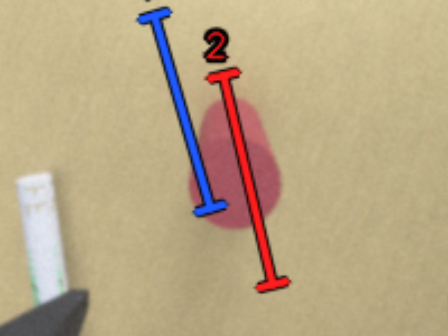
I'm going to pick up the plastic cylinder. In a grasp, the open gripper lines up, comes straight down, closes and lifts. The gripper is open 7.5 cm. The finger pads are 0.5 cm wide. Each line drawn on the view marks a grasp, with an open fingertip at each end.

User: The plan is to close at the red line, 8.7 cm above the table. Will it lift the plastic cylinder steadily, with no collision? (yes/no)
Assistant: yes
